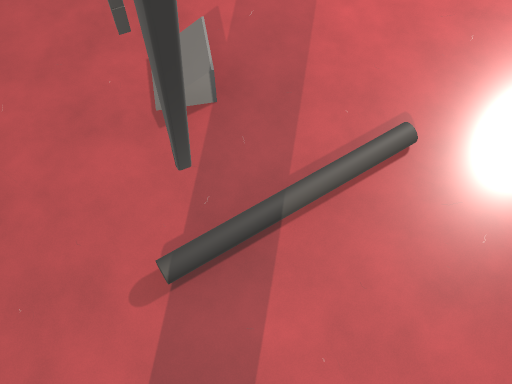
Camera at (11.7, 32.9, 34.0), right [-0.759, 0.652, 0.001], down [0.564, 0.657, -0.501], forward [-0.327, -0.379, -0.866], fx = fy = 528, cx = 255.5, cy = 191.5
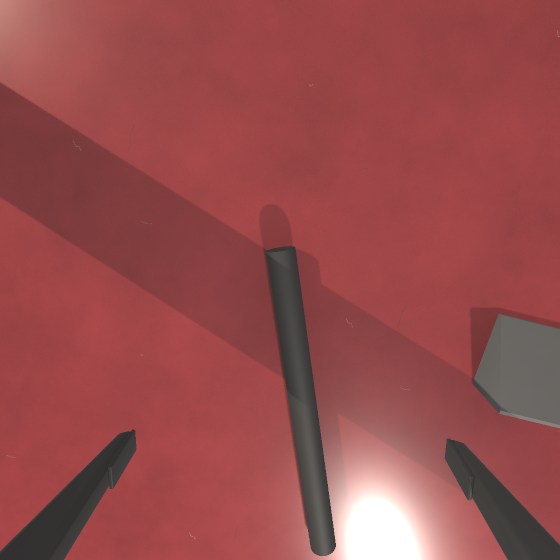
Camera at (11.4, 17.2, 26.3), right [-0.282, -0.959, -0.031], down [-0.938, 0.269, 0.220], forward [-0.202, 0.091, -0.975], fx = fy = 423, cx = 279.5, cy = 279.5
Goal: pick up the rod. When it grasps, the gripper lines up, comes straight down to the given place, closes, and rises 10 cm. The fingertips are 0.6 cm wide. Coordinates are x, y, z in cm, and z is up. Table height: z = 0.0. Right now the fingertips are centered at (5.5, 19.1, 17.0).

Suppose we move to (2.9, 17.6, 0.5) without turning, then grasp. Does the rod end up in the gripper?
Yes

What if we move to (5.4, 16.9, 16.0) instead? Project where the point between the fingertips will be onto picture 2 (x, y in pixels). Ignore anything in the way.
(369, 405)

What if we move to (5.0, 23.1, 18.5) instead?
(119, 544)
